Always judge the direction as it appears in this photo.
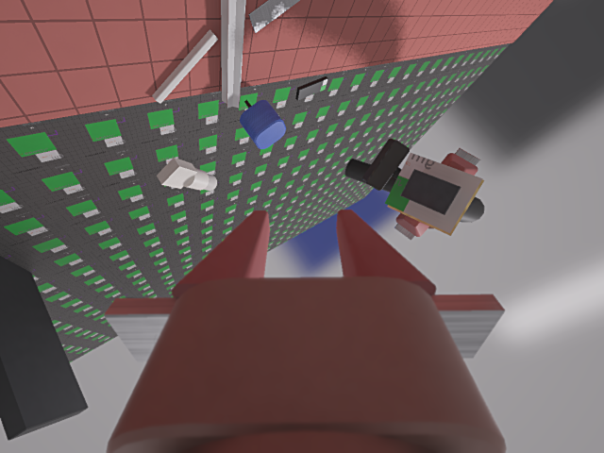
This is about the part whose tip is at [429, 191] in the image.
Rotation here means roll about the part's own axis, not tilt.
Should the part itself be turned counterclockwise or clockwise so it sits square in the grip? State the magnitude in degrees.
Clockwise, 10.7°
